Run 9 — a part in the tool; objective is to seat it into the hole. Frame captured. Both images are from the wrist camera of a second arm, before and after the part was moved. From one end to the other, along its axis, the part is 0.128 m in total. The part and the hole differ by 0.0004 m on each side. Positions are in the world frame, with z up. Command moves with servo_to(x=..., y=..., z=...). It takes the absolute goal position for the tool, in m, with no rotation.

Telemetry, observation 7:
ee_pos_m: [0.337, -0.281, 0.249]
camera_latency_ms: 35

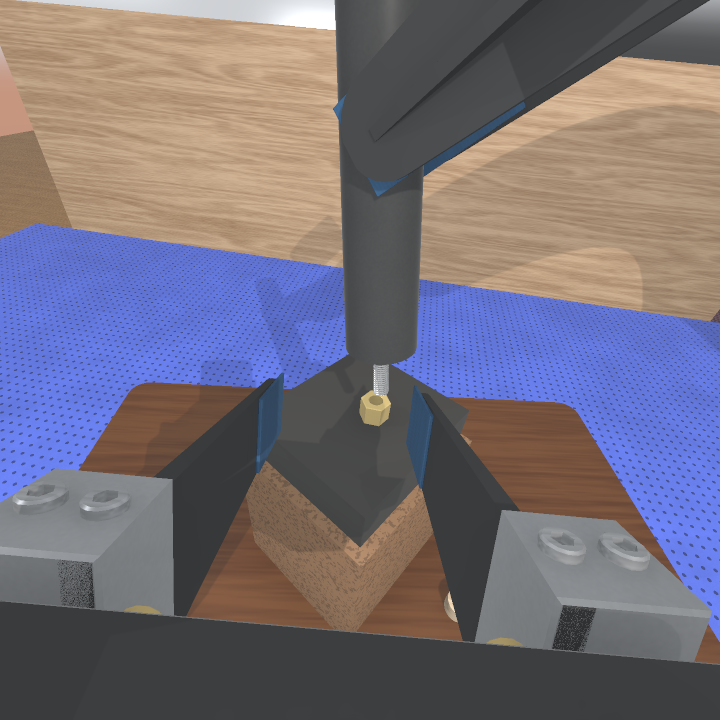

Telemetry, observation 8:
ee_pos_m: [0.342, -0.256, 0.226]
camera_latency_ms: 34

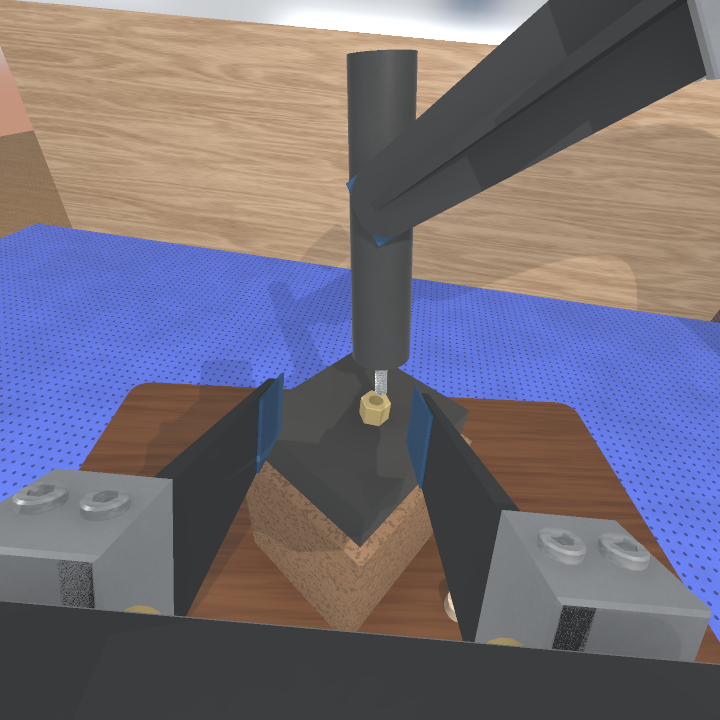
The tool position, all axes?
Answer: [0.342, -0.256, 0.226]
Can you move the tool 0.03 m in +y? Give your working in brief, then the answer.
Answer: Now at [0.342, -0.256, 0.226]
Move by [0.000, 0.030, 0.000]
x: 0.342 + 0.000 = 0.342
y: -0.256 + 0.030 = -0.226
z: 0.226 + 0.000 = 0.226
So: servo_to(x=0.342, y=-0.226, z=0.226)
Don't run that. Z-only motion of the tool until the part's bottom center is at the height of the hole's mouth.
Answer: servo_to(x=0.342, y=-0.256, z=0.224)
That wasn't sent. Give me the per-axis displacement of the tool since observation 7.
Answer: [0.005, 0.025, -0.023]
